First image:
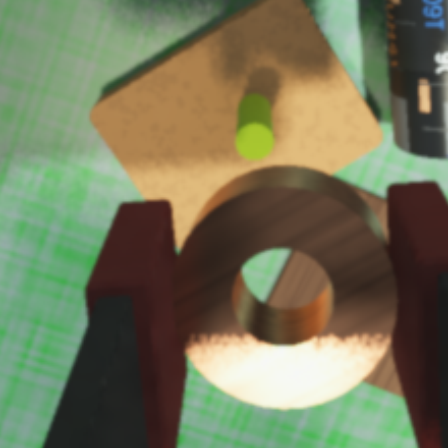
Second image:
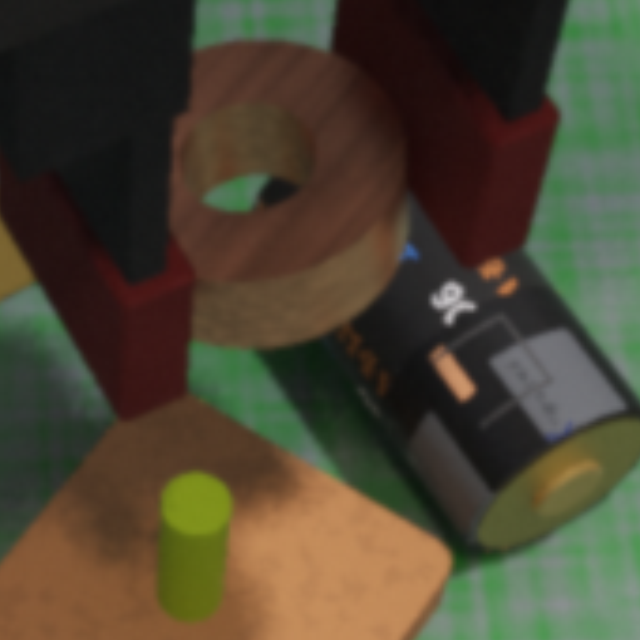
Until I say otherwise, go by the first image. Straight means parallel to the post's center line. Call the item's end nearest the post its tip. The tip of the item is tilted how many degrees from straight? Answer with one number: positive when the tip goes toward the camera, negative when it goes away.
-6°
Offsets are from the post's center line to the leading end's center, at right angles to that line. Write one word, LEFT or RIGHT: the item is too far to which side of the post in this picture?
RIGHT
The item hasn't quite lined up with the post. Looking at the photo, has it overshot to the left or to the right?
It has overshot to the right.
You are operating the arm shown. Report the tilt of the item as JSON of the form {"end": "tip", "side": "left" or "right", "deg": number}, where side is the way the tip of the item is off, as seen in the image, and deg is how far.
{"end": "tip", "side": "right", "deg": 5}
